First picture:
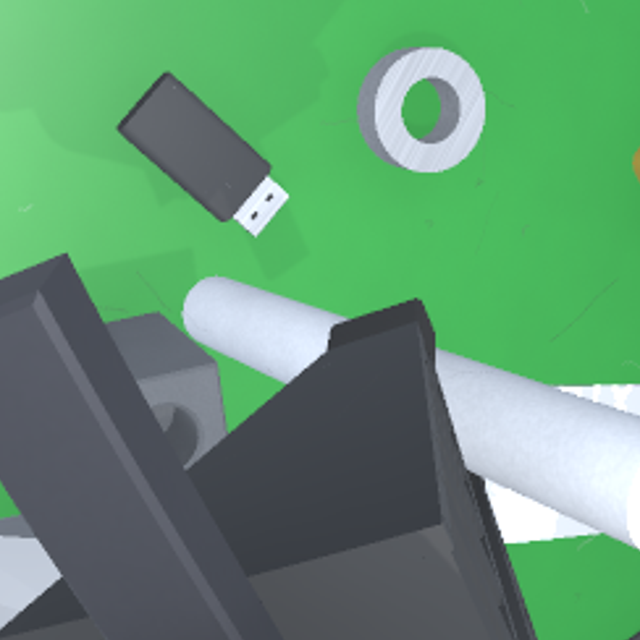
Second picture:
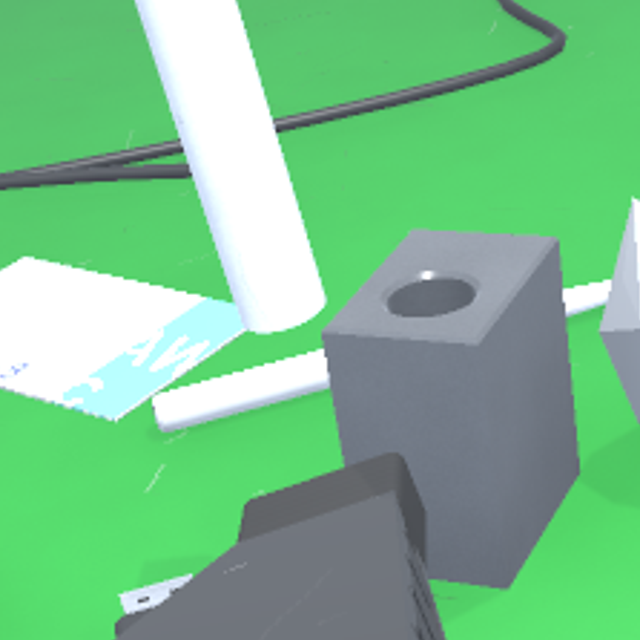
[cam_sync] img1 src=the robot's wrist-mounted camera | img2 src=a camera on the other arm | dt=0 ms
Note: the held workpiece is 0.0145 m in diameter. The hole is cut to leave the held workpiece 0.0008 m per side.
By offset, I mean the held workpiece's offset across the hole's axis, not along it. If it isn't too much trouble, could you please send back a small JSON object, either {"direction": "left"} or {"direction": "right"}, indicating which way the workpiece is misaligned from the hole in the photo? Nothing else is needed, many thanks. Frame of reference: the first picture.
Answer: {"direction": "right"}
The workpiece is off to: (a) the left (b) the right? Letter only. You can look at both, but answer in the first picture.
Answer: b
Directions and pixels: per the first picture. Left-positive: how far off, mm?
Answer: -9.2 mm
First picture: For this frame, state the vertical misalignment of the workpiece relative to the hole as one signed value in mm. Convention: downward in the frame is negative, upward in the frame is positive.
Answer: +31.3 mm
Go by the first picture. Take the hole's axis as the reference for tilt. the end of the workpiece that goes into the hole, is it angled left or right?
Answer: left
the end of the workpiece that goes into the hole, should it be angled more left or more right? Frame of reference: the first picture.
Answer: right
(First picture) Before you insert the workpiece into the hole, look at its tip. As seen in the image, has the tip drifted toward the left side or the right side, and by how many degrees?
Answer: The left side, 6 degrees
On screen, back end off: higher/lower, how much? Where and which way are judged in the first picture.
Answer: Higher, 3°
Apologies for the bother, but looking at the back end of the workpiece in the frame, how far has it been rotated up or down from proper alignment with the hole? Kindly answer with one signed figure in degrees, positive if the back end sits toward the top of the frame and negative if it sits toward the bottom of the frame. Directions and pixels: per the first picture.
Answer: +3°
